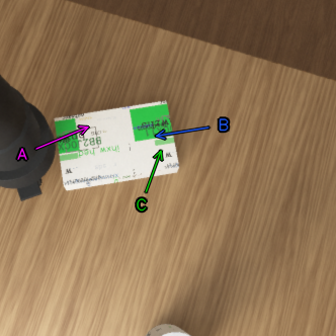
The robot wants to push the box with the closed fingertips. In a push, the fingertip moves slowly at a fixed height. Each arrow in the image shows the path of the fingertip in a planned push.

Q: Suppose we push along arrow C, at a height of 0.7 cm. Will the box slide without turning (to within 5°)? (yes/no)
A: no
